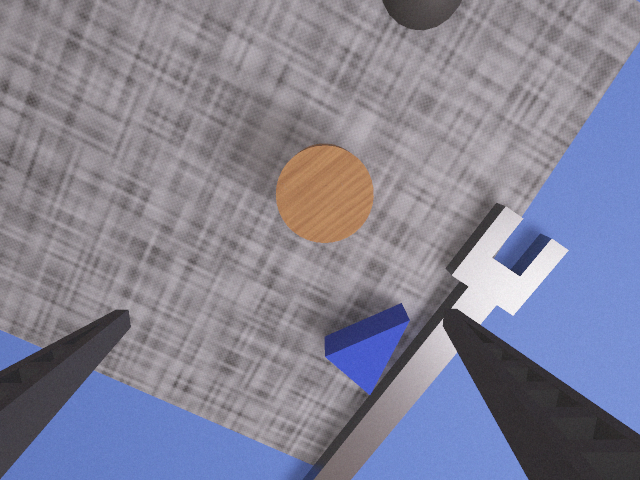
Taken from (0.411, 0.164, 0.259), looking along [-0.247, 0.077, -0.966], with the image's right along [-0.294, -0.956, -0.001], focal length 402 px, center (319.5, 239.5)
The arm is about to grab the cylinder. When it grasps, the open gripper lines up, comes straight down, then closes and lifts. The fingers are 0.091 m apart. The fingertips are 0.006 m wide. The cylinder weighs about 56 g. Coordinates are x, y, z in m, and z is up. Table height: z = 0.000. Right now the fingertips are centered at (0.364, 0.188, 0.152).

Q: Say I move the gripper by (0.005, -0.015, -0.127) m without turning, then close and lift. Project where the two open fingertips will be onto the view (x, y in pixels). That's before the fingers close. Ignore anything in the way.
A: (248, 207) and (402, 206)

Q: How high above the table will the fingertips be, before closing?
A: 0.025 m

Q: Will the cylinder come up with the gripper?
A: Yes.
